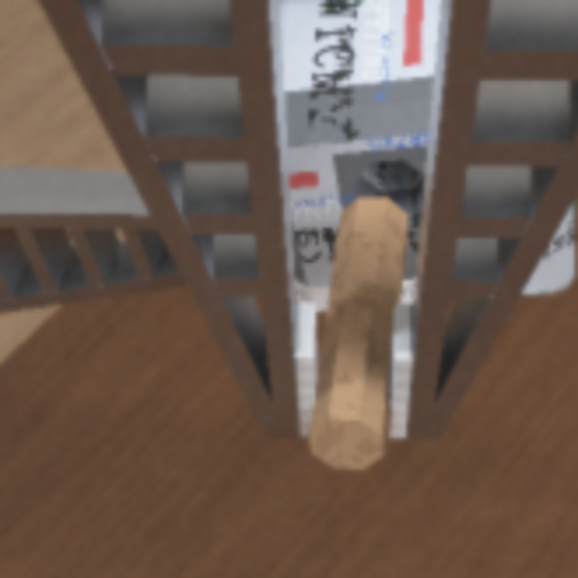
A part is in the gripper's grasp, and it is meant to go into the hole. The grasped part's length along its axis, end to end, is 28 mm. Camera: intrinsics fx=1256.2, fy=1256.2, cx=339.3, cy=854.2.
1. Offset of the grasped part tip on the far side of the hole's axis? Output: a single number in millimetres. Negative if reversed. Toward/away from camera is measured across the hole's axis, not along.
-1.6
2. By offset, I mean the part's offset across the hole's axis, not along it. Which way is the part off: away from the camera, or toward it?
toward
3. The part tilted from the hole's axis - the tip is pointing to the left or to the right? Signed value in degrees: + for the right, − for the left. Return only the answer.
3
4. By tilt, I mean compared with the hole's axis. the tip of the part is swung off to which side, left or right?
right
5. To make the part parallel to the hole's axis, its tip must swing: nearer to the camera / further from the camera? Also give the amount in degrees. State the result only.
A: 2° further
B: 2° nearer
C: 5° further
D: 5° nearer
A
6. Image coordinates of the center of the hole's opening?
(392, 194)
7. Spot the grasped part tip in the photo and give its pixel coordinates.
(374, 225)
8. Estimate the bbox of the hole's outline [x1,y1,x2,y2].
[353, 160, 430, 227]
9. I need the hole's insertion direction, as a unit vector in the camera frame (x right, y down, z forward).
[0.05, -0.92, 0.40]
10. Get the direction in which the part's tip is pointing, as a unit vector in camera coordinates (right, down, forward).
[0.11, -0.92, 0.37]
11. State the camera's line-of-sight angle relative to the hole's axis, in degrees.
39
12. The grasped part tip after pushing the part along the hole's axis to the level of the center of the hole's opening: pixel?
(377, 180)
